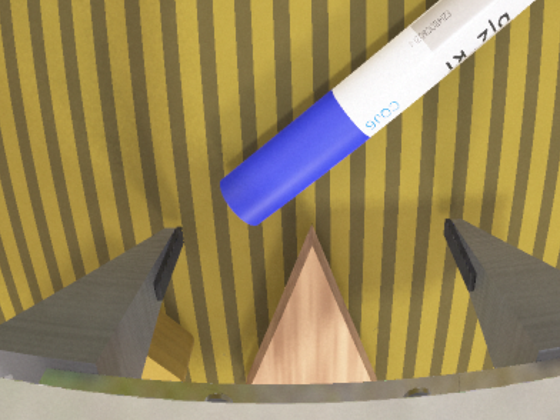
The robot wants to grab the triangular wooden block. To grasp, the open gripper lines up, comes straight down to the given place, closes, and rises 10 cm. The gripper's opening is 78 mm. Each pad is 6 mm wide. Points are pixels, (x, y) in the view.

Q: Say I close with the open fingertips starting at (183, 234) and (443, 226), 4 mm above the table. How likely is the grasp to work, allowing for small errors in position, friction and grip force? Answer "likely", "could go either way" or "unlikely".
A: likely
